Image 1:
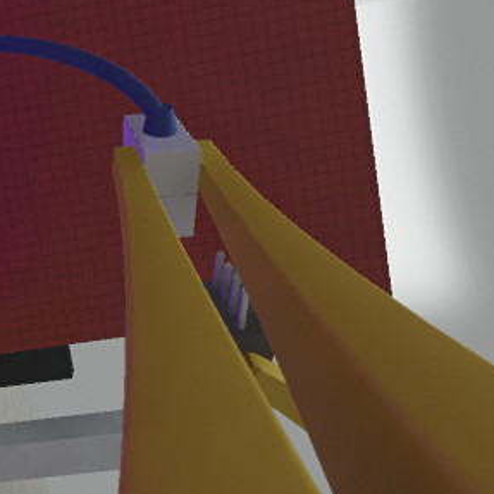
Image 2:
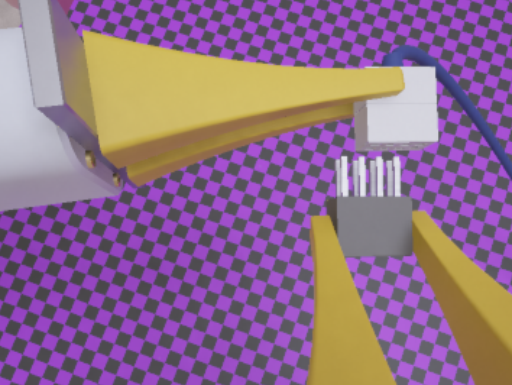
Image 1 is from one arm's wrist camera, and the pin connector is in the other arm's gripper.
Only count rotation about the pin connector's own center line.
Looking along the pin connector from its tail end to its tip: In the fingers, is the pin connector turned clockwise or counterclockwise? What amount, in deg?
clockwise, 5.4 deg
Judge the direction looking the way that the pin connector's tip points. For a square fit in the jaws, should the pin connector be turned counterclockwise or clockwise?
counterclockwise
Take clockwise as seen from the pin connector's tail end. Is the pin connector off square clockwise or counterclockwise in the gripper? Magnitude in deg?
clockwise, 5.4 deg
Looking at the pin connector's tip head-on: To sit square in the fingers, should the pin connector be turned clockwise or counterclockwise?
clockwise
